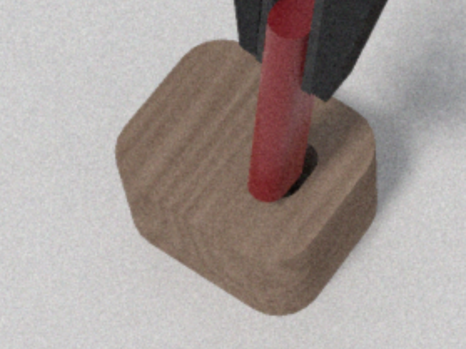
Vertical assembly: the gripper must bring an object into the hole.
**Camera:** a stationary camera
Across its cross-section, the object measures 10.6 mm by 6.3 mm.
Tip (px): x=275, y=175
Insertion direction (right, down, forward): [-0.03, 0.47, 0.88]
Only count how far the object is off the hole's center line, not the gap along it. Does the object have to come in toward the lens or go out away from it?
out
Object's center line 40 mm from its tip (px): x=294, y=44
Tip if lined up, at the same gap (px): x=289, y=161
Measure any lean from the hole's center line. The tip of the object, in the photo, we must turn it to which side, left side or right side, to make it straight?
right
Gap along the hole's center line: 3 mm
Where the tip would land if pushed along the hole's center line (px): x=276, y=183
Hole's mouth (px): x=289, y=169
